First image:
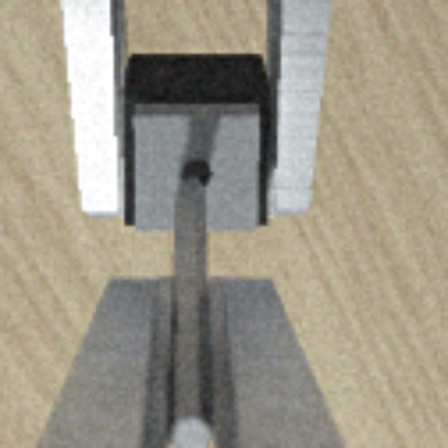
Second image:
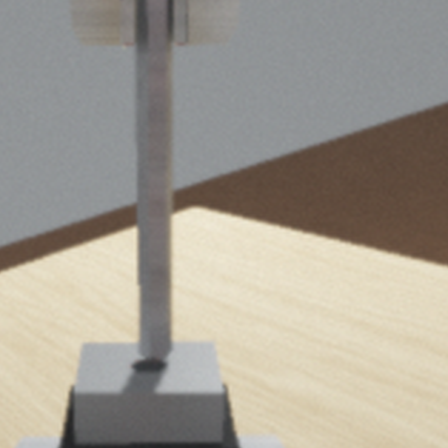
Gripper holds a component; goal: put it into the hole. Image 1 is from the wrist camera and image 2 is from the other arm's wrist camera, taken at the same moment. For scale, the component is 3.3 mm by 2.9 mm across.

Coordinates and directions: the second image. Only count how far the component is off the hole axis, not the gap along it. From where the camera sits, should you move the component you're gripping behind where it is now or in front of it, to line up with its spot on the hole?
In front
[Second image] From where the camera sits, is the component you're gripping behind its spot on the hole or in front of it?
Behind
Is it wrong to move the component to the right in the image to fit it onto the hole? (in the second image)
Yes
